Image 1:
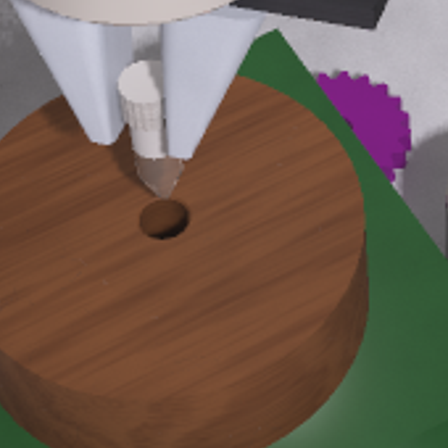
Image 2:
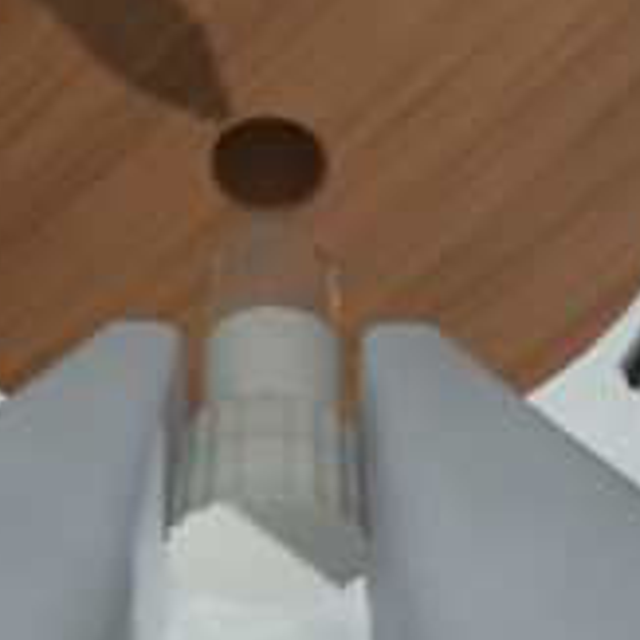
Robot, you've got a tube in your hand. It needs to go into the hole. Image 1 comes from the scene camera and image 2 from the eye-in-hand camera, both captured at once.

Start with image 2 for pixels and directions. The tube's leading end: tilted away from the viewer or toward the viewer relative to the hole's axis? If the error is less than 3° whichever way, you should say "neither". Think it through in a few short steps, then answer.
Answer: If it were straight, the tube would be seen about 38° from end-on
It's seen about 36° from end-on
Its back end leans 38 - 36 = 2° toward the viewer, so its leading end points away from the viewer
Answer: neither
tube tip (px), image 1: (164, 195)
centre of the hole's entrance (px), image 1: (163, 217)
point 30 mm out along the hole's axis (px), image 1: (152, 141)
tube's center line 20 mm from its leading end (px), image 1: (155, 141)
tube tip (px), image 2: (276, 218)
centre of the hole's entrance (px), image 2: (266, 166)
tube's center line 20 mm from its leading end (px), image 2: (272, 354)
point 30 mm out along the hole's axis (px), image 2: (268, 366)
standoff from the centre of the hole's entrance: 9.2 mm
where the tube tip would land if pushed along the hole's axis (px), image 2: (275, 166)
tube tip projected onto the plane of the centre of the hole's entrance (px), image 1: (167, 218)
